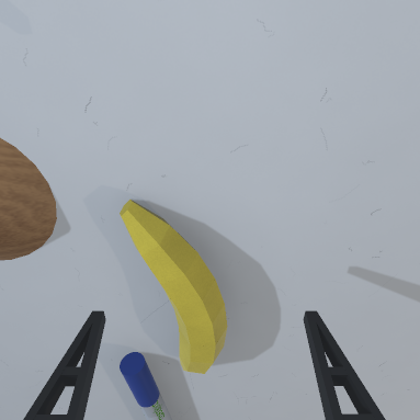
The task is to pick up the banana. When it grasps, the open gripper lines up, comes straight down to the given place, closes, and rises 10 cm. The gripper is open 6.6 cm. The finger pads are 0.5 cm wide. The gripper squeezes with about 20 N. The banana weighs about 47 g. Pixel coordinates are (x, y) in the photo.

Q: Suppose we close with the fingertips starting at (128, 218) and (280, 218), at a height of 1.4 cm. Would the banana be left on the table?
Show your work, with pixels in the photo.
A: Way in: clear.
Between the pads: nothing. They close 0.4 cm short of it.
Answer: Yes.
